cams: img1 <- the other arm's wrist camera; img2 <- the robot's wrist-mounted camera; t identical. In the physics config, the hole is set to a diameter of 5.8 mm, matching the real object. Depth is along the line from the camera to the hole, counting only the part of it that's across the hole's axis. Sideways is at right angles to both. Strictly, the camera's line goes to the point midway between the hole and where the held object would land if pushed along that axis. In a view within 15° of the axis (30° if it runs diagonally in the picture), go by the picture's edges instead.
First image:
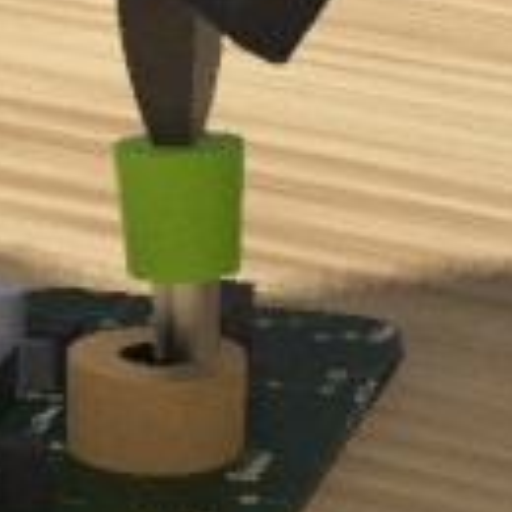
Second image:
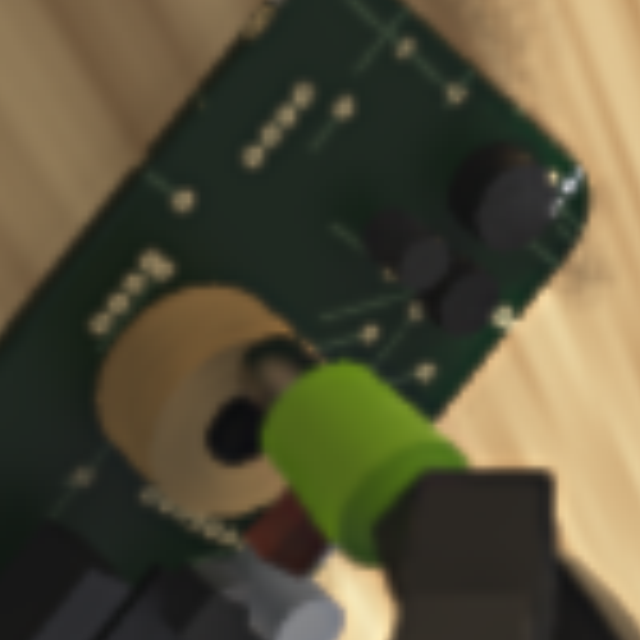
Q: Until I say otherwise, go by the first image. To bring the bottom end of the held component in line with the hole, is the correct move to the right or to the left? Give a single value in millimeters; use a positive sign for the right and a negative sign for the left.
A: -2

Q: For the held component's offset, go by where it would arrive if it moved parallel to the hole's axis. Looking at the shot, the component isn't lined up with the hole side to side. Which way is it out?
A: Right

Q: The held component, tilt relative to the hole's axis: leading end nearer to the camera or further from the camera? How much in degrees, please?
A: Nearer, 4.4°

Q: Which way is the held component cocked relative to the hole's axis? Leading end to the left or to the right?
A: Right

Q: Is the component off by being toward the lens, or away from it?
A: Toward the lens, 6 mm.

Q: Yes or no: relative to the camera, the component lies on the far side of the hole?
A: No
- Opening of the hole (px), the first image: x=157, y=354
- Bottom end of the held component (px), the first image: x=187, y=354
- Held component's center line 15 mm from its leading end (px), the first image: x=179, y=160
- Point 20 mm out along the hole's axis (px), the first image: x=163, y=102
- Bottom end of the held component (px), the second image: x=268, y=363
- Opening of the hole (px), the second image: x=245, y=428
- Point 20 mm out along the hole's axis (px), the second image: x=405, y=581
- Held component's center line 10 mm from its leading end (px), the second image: x=350, y=448
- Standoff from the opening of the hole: 2 mm
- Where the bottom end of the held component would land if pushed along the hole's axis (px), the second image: x=254, y=351
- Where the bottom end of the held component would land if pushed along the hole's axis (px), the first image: x=187, y=376
